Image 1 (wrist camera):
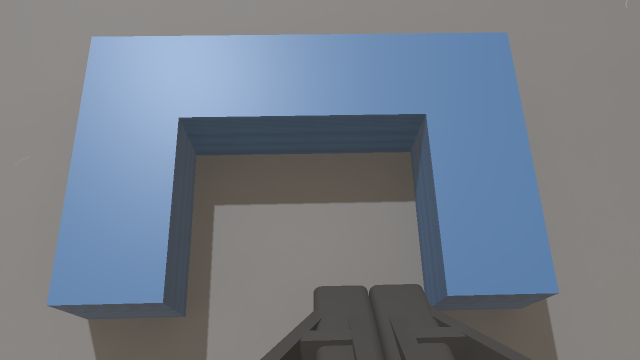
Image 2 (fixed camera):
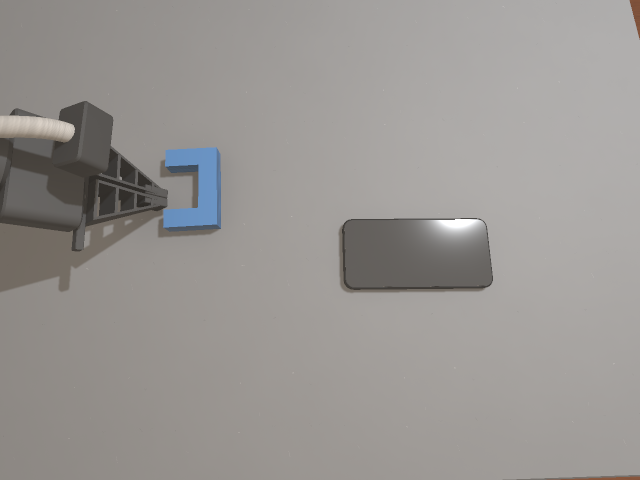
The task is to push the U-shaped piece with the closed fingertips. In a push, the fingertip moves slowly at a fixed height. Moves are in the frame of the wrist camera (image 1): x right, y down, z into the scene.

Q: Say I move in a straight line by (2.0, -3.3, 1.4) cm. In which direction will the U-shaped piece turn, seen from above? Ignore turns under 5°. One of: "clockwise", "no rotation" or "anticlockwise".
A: anticlockwise
